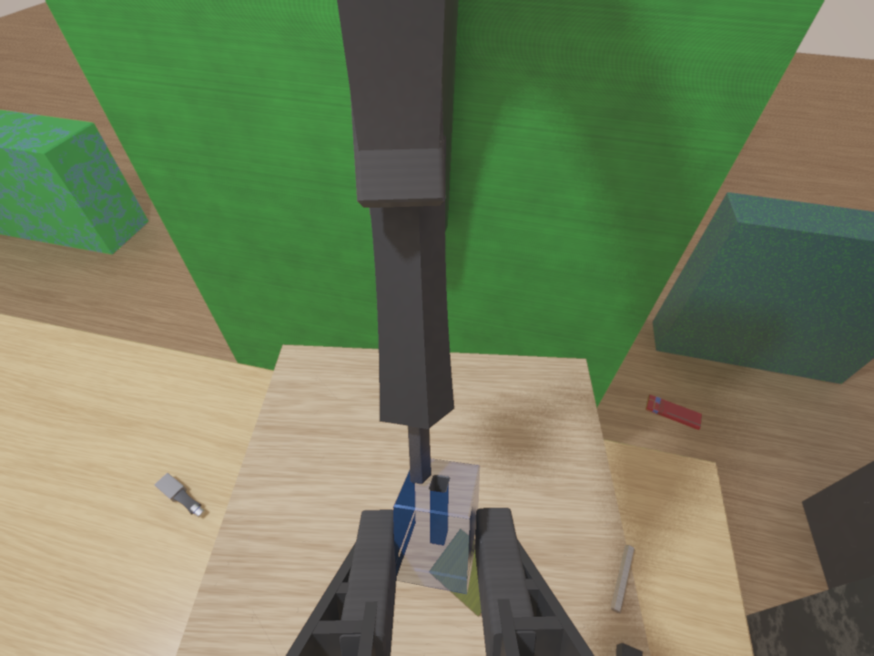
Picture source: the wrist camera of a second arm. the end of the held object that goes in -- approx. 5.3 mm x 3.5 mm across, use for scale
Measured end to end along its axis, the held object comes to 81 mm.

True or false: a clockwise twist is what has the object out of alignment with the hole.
True
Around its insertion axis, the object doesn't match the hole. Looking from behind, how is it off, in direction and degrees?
Clockwise by 14°
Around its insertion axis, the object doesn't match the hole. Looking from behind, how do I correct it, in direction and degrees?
Counter-clockwise by 14°
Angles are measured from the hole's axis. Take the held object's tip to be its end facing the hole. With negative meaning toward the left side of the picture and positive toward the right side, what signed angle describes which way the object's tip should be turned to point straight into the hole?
-2°
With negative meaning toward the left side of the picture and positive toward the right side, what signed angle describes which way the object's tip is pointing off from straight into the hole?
+2°
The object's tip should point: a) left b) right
a
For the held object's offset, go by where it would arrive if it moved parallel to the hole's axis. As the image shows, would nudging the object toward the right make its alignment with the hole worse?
No
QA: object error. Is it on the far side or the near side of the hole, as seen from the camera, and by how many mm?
Far side, 1 mm
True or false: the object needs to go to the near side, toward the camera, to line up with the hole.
True
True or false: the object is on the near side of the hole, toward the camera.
False
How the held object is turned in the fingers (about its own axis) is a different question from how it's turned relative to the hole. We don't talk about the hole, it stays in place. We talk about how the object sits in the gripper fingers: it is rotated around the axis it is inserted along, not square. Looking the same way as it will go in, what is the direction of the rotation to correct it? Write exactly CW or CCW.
CCW
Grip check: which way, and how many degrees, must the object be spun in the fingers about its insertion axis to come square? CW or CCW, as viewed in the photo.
CCW 29°
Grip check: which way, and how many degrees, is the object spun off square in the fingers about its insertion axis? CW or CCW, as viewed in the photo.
CW 29°
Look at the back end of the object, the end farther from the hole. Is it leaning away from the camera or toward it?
Away
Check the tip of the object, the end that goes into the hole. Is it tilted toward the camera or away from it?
Toward the camera
